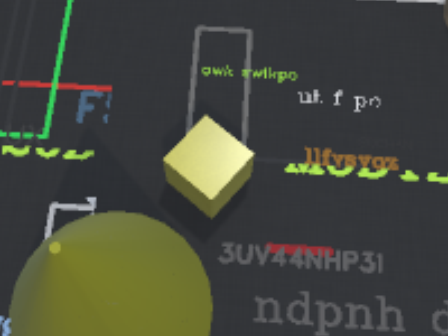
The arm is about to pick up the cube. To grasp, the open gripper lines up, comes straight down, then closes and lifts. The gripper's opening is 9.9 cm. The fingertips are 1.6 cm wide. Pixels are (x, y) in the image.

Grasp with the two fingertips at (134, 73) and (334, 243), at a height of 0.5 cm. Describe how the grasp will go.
It's held firmly, and lifts cleanly.
